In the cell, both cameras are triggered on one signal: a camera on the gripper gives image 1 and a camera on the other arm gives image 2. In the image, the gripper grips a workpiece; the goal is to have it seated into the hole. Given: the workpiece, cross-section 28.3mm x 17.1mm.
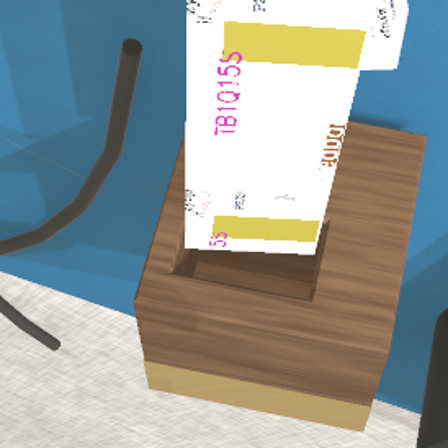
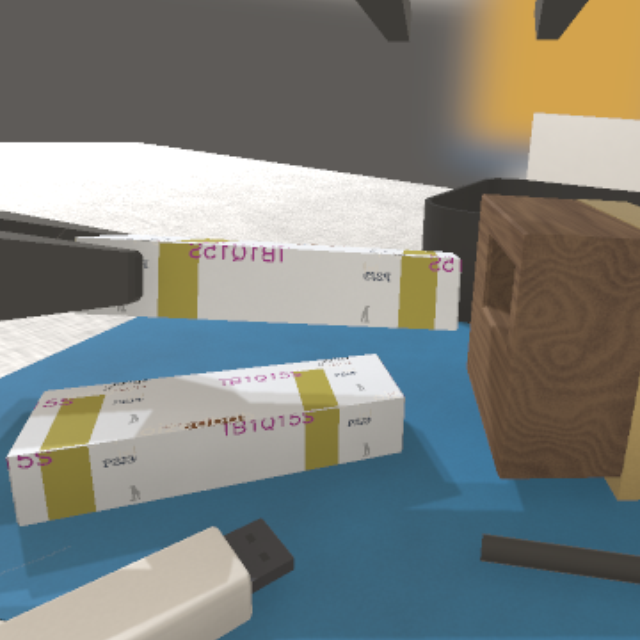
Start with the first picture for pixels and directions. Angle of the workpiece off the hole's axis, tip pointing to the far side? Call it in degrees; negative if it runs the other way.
0.5

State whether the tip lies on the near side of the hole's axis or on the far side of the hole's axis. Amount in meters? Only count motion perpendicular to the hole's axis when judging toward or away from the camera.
0.0001 m to the near side

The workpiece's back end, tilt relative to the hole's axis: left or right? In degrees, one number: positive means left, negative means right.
-3.0

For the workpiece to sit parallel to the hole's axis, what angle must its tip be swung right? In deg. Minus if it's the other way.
3.0

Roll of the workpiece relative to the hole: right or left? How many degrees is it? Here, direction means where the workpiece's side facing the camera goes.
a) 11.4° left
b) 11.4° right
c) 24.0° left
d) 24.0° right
b

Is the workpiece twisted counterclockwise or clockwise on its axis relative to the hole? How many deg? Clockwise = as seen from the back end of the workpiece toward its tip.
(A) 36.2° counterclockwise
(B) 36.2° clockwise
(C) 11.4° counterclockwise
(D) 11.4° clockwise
C

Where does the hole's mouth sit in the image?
(249, 245)

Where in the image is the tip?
(250, 219)

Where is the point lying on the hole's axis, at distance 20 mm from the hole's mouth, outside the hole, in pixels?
(251, 195)

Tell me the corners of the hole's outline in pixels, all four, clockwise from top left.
(193, 195), (325, 221), (308, 297), (171, 270)

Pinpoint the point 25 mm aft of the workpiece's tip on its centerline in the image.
(258, 150)

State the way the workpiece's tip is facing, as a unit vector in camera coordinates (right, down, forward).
[-0.08, 0.38, 0.92]

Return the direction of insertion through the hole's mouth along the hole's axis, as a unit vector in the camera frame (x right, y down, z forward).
[-0.03, 0.39, 0.92]

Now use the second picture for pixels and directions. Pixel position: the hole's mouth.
(496, 289)

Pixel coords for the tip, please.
(455, 287)

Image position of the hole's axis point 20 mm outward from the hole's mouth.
(421, 286)

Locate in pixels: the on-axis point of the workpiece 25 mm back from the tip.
(358, 282)

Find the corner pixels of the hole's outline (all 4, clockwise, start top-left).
(489, 237), (513, 268), (504, 351), (483, 305)

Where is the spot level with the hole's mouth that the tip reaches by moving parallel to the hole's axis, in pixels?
(496, 289)

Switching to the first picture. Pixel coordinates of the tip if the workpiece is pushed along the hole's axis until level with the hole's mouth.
(249, 245)
